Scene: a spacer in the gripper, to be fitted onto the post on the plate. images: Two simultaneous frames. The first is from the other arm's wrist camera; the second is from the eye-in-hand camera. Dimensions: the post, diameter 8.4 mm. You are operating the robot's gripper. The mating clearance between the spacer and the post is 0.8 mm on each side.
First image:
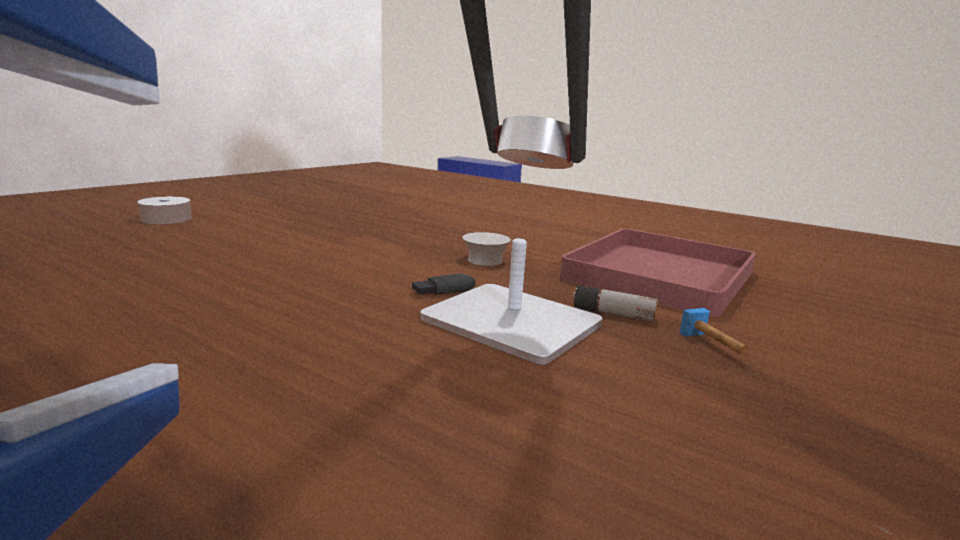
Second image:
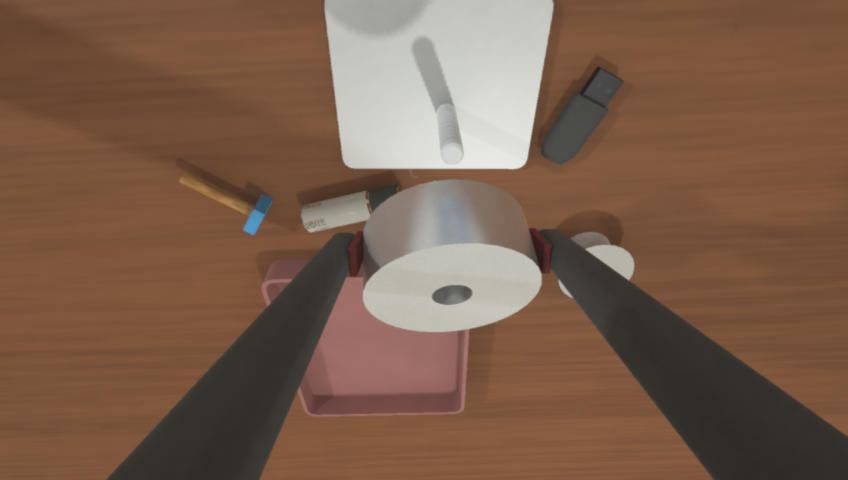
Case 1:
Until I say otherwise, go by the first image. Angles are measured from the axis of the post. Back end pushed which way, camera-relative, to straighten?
Toward the camera.

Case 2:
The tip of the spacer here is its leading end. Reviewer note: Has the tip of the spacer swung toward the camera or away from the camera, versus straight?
The tip has swung 17° toward the camera.

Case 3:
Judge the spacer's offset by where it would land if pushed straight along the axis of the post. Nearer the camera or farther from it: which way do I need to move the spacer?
Farther from it.

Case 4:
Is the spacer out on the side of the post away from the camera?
No

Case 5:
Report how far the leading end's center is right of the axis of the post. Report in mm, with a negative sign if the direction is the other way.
5.1

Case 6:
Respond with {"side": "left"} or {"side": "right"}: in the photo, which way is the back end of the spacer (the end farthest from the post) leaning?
{"side": "right"}
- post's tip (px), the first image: [519, 240]
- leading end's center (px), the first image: [535, 159]
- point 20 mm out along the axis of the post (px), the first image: [522, 206]
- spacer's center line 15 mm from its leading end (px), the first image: [539, 133]
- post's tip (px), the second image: [452, 155]
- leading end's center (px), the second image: [444, 235]
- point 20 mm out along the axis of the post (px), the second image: [456, 182]
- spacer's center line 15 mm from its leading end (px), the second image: [450, 284]
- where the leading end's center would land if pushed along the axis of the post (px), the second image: [437, 158]
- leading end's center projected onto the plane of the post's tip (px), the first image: [528, 241]
